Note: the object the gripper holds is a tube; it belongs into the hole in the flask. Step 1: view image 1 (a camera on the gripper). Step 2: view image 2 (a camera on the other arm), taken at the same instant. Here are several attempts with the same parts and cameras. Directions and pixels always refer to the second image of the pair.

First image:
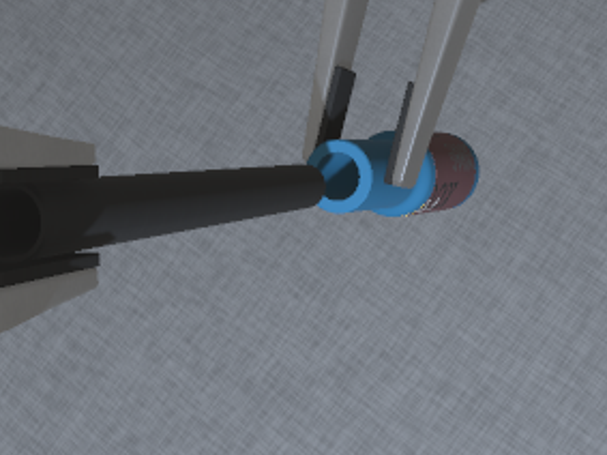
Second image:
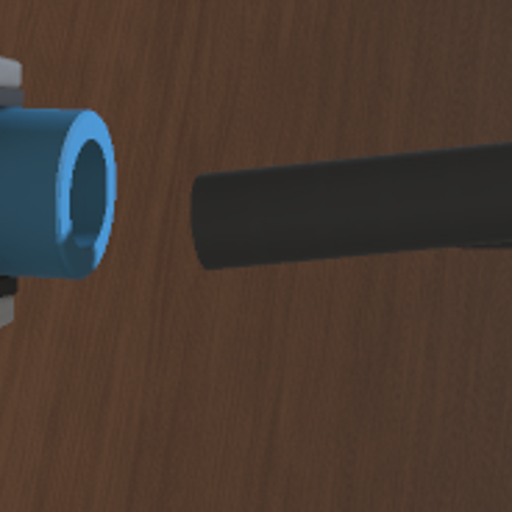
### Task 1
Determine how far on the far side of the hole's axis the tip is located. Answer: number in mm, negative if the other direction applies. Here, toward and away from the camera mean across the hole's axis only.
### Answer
2.8
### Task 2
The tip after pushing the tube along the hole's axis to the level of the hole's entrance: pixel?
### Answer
x=96, y=217
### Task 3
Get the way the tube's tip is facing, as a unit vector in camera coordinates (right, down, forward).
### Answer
[-0.98, 0.11, 0.14]

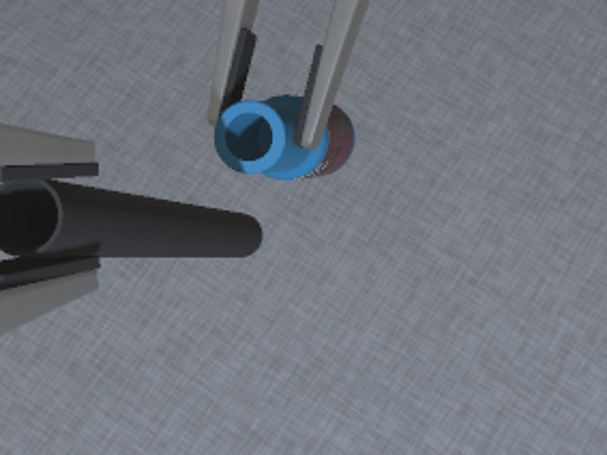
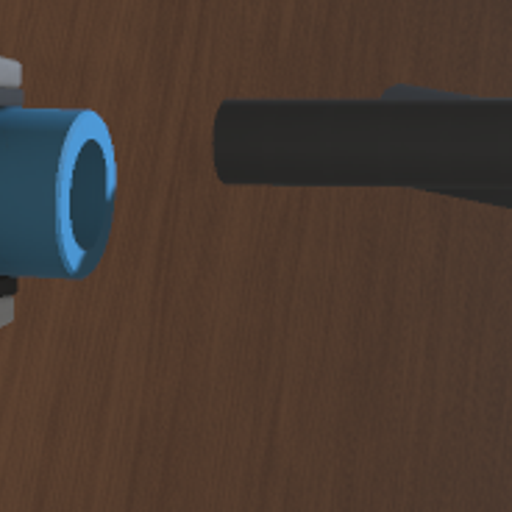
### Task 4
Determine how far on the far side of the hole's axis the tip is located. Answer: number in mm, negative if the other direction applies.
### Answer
22.1
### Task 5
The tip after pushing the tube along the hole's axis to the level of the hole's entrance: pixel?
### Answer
x=154, y=139
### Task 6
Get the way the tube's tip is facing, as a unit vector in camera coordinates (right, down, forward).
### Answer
[-0.97, 0.00, 0.23]

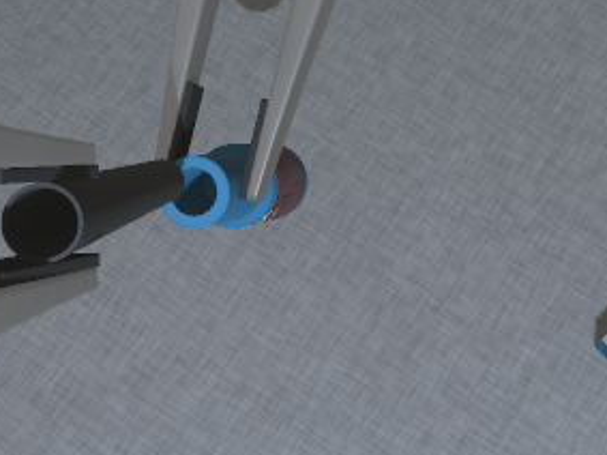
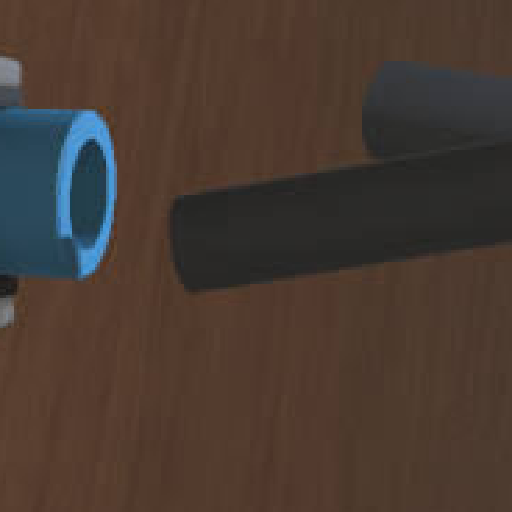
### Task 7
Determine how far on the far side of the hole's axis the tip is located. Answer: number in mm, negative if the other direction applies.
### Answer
-1.6
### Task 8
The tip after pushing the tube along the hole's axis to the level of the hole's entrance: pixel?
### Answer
x=81, y=239
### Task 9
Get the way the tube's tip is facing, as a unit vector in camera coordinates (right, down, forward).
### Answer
[-0.97, 0.17, 0.15]

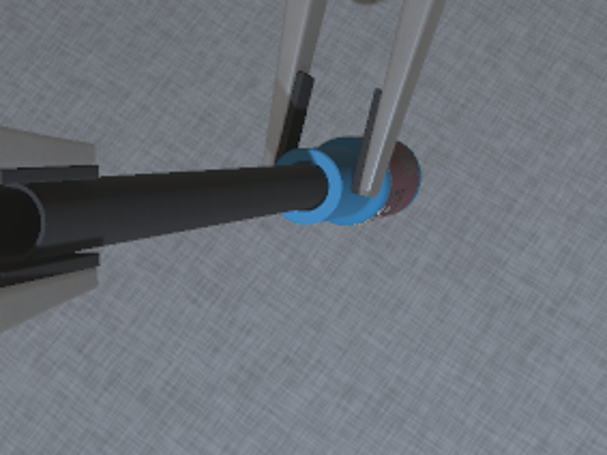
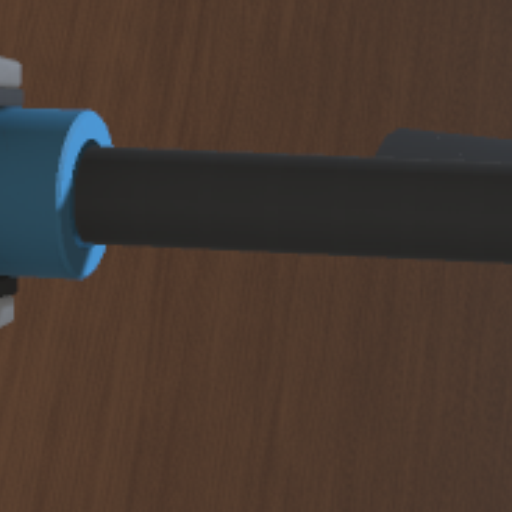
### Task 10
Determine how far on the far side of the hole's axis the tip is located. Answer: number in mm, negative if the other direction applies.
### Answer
0.0
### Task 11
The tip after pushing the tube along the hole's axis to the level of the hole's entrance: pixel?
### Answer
x=89, y=194
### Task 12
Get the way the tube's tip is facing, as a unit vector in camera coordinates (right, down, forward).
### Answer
[-0.99, -0.03, 0.12]

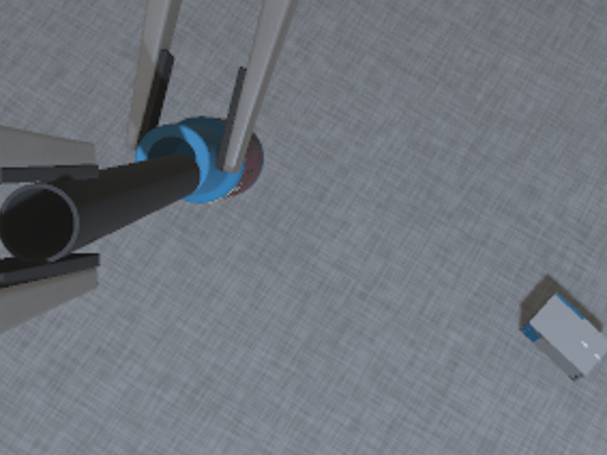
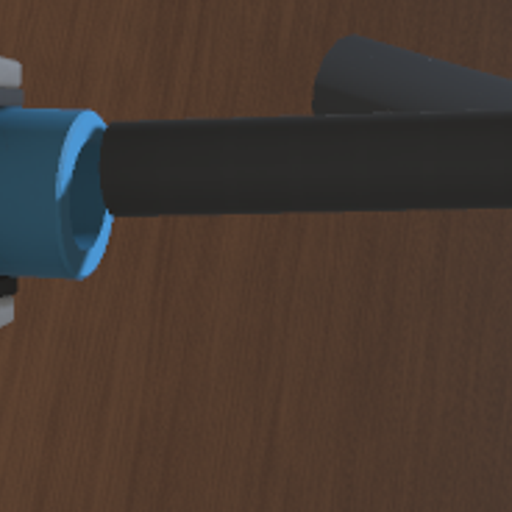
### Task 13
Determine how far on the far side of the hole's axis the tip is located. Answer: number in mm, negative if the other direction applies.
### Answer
2.6
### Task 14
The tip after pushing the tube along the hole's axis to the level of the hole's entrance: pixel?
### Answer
x=99, y=168
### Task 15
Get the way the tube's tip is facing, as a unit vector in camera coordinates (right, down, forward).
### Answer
[-0.99, 0.03, 0.11]
